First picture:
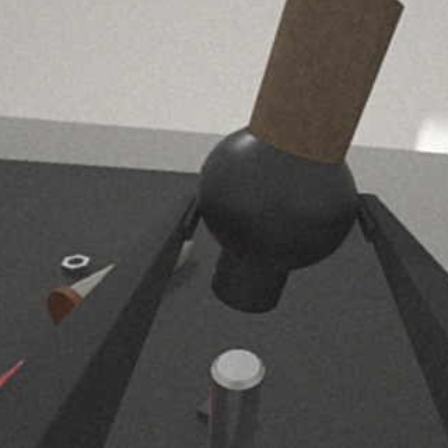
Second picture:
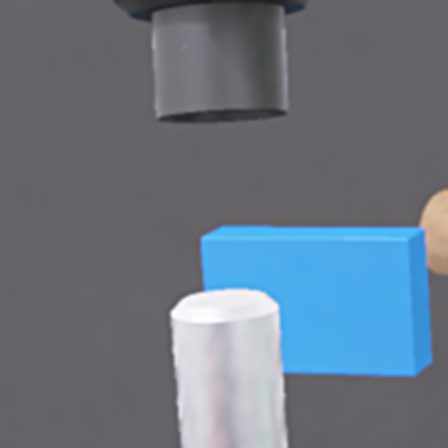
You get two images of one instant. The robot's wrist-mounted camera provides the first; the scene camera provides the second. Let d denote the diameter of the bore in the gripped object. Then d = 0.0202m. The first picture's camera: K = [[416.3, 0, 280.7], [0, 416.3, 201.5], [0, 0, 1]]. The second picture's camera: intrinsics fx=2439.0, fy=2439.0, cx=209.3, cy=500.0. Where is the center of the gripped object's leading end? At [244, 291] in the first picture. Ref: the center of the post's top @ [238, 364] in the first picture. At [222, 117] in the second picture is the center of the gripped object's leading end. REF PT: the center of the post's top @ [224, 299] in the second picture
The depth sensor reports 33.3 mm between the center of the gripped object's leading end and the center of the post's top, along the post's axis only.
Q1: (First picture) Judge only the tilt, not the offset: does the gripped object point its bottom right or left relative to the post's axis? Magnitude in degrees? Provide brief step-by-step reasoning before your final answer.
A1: Bottom at [244, 291]
50 mm back along its center line: [293, 152]
If it were straight, that would be at [257, 145]
The difference has a component of 36.6 px right
At about 3.41 px/mm, that's 36.6 / 3.41 = 10.7 mm
Its back end leans asin(10.7 / 50) = 12° that way, so its bottom points left
Final answer: 12° left

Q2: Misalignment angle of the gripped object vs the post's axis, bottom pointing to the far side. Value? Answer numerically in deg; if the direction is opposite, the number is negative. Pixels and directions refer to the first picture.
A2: -1

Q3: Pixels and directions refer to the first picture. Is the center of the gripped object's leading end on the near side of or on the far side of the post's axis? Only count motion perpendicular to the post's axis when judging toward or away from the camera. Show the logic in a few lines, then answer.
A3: The first picture: bottom at [244, 291], post at [238, 364]
The second picture: bottom at [222, 117], post at [224, 299]
Let g be the gap along the axis, d the offset away from the first picture's camera, and s the offset to the right in the first picture
s ≈ 0.0 mm
In the first picture it looks 22.9 mm out along the axis: 0.73 g + 0.68 d = 22.9
In the second picture it looks 2.1 mm across the axis (right is positive): -0.99 d + 0.17 s = 2.1
Solving: g = 33.3 mm, d = -2.1 mm
Final answer: near side
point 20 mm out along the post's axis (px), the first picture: [242, 319]
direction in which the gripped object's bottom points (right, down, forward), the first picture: [-0.31, 0.89, 0.33]
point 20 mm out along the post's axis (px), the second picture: [216, 191]
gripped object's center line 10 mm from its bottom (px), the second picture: [219, 60]
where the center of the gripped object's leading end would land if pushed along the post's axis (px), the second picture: [235, 298]
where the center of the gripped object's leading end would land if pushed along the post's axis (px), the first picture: [238, 368]
